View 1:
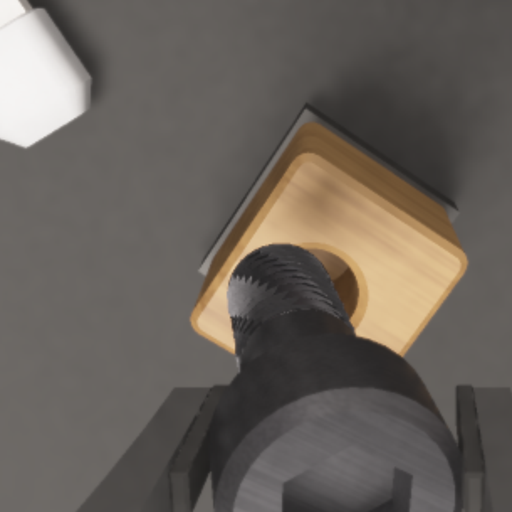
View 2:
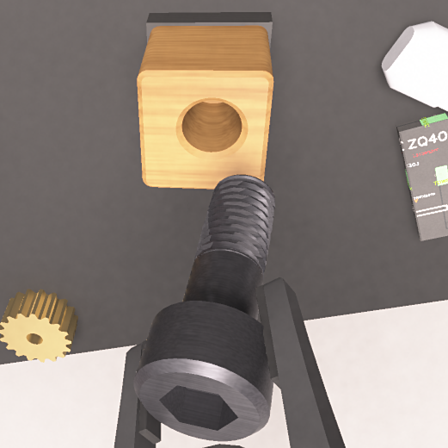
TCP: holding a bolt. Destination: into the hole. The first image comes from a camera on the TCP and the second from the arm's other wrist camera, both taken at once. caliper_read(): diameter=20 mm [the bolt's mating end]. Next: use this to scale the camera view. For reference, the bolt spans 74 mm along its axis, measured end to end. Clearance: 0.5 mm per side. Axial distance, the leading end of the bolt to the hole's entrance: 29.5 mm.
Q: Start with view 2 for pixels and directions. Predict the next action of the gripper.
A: Tilt the bolt's tail end 9° right and 3° toward the camera, pivoting on its tip. Move the bolt 10.9 mm left and 7.0 mm toward the camera. Then push it straight in.
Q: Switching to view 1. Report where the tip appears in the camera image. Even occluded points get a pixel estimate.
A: (278, 290)
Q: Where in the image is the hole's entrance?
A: (311, 296)
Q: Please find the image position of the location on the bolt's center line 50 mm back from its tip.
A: (317, 417)
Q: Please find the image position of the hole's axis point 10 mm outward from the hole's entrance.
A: (311, 312)
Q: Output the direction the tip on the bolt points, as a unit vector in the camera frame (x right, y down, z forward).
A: [-0.24, -0.35, 0.91]
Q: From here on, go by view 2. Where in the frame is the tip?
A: (244, 197)
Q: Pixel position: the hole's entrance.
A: (211, 130)
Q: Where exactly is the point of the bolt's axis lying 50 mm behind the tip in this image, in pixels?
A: (216, 324)
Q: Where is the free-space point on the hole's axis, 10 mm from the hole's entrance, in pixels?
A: (210, 145)
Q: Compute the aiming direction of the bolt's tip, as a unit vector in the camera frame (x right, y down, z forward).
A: [0.28, -0.64, 0.72]
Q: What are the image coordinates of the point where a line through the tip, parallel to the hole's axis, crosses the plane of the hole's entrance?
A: (242, 147)
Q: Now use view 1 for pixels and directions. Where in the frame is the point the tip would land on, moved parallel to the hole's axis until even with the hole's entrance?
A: (285, 245)
